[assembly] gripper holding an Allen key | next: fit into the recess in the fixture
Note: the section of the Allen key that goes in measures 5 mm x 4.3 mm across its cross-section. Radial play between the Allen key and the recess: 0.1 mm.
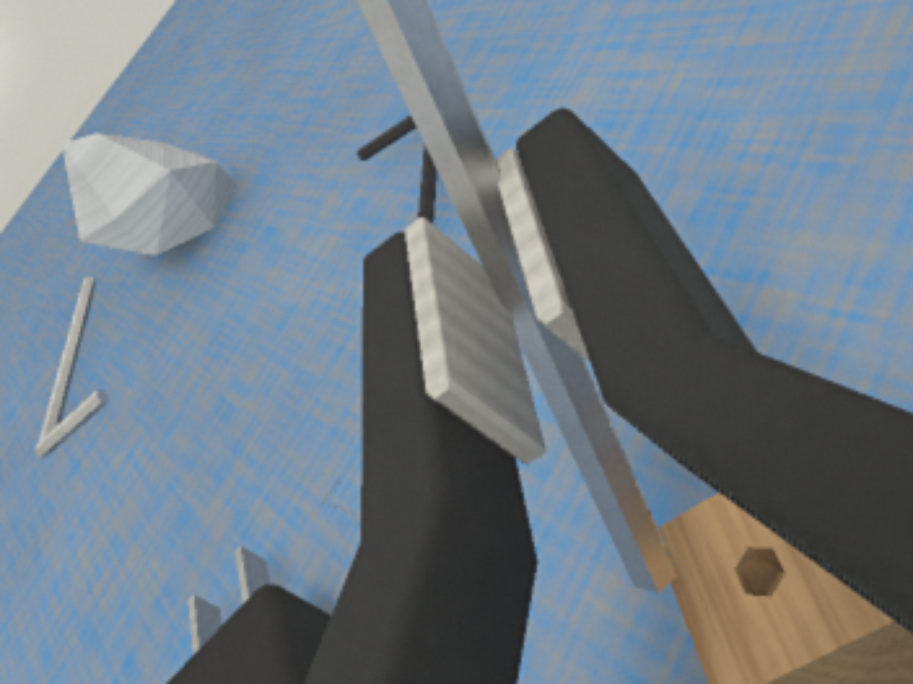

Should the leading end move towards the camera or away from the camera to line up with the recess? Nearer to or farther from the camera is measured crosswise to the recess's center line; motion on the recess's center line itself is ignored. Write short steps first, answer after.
Leading end at [653, 572], recess at [759, 571]
Gap along the axis ≈ 4.4 mm
Pushed straight in, it lands at [678, 590]
Its miss has a component of 60.7 px away from the camera
Scale that way ≈ 9.56 px/mm
Offset = 60.7 / 9.56 = 6.3 mm
Answer: towards
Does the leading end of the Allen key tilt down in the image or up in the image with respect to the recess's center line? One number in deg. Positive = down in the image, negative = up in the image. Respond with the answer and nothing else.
20
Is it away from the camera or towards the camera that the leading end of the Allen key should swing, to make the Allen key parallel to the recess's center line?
towards
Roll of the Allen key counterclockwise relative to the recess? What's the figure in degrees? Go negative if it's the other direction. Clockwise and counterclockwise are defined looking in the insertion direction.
-2
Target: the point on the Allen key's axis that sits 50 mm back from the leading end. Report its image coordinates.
[479, 190]
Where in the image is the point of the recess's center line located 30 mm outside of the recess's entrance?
[571, 426]
